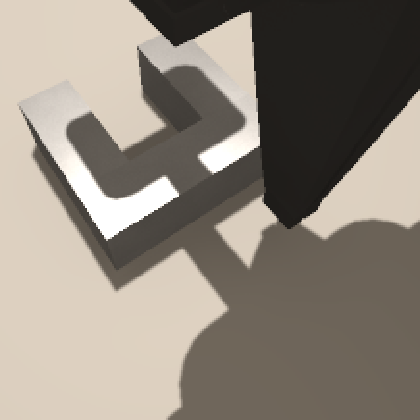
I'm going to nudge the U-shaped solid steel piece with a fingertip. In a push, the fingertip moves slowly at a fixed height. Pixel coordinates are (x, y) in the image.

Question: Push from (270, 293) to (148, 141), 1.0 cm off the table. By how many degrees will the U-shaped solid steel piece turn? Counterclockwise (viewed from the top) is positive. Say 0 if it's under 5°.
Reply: 0
